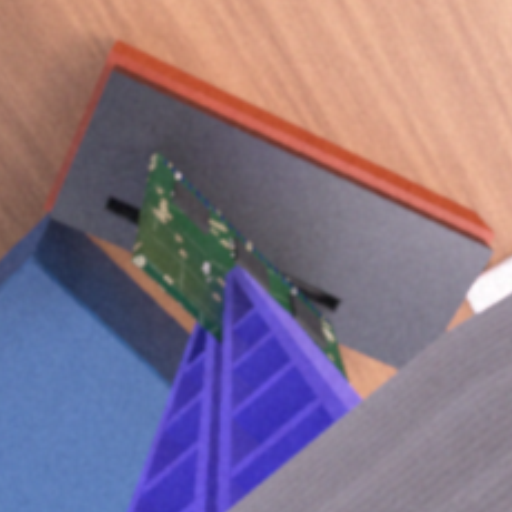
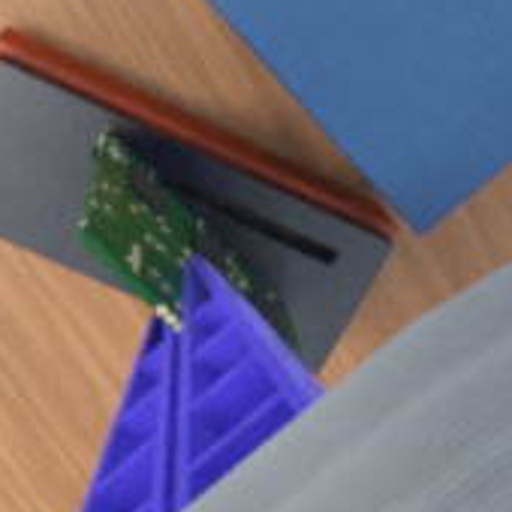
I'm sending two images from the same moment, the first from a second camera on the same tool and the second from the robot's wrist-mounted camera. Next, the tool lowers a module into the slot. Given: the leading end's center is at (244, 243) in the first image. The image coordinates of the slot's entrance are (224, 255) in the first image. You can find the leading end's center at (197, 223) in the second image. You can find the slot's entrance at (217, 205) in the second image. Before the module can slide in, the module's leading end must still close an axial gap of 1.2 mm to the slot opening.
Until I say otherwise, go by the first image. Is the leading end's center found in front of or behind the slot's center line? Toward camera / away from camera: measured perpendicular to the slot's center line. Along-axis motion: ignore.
In front

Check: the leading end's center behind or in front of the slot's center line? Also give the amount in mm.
In front, 2.5 mm

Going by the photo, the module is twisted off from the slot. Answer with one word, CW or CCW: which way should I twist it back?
CCW
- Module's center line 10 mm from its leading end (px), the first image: (247, 262)
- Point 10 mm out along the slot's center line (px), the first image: (226, 275)
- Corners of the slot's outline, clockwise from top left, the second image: (98, 143), (337, 253), (330, 264), (92, 155)
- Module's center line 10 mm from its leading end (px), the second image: (199, 242)
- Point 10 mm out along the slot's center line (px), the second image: (220, 223)
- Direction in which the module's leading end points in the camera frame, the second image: [-0.02, -0.39, 0.92]
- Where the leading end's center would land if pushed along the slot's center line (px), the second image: (196, 221)
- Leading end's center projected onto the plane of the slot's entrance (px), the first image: (244, 241)

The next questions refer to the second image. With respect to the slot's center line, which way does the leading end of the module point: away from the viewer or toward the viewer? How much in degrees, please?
0°

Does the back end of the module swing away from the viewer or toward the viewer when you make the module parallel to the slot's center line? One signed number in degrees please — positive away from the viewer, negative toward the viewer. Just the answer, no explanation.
0

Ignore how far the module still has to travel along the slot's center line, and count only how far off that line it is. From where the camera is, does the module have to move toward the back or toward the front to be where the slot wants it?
front

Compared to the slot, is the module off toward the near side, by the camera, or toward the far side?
Toward the far side, 2.3 mm.
